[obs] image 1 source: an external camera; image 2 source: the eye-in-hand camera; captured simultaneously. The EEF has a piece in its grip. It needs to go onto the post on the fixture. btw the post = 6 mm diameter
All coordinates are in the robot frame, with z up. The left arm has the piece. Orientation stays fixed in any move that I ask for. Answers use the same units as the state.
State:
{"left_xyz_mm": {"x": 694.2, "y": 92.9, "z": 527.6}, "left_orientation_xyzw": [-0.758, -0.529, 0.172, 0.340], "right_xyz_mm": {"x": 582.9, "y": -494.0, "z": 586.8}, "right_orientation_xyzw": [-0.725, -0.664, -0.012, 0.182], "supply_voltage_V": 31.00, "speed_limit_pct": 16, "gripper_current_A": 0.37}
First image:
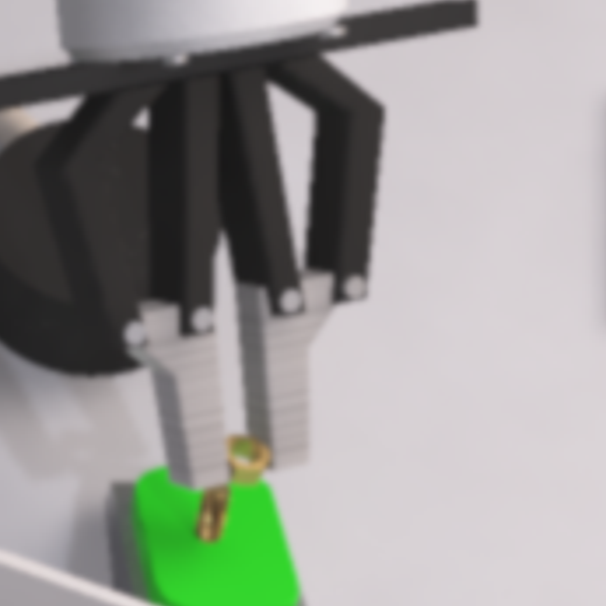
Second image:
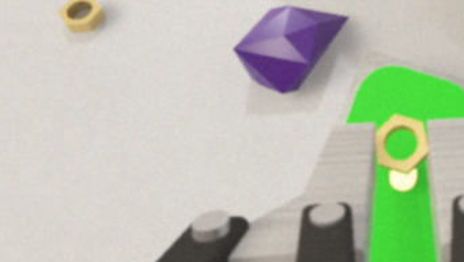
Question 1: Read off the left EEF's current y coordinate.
92.9 mm

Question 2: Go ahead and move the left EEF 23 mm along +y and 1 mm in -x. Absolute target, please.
{"x": 693.2, "y": 115.9, "z": 527.6}
